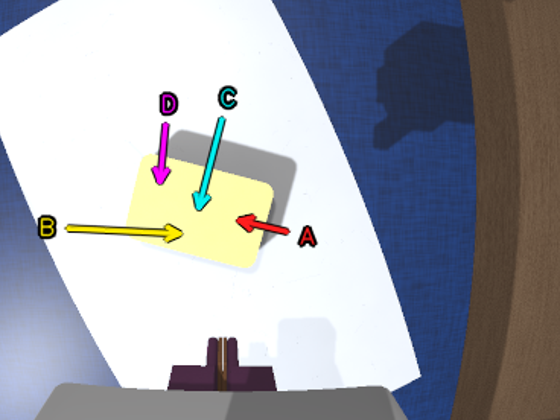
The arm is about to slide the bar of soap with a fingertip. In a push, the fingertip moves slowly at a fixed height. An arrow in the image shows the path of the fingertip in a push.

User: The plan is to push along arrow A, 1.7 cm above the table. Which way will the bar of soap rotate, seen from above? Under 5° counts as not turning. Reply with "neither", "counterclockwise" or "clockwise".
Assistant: neither
